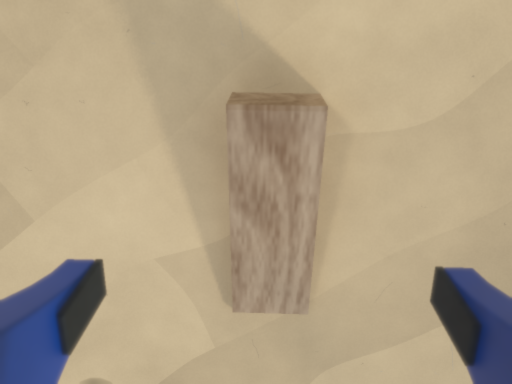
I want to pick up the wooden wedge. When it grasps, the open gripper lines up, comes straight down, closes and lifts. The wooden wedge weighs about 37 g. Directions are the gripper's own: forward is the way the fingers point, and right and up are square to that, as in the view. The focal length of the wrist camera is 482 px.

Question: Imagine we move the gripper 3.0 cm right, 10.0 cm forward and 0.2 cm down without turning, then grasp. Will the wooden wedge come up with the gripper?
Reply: No.

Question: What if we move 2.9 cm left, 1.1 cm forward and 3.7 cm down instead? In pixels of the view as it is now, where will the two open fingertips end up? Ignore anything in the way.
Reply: (28, 373) and (292, 380)
